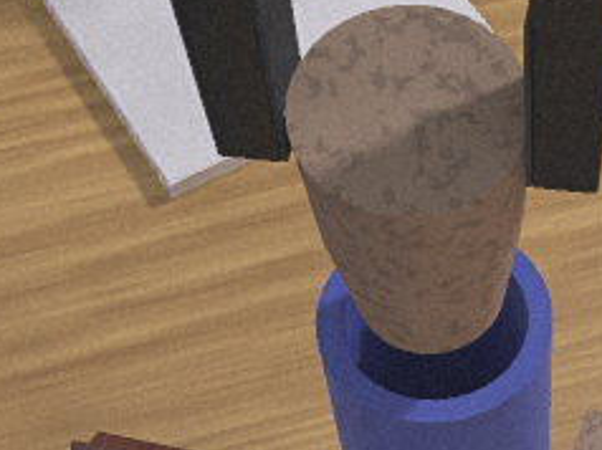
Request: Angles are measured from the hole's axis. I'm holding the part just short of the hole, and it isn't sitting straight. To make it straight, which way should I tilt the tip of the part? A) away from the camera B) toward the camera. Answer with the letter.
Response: B
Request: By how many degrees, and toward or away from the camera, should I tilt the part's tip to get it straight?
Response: 7 degrees, toward the camera.
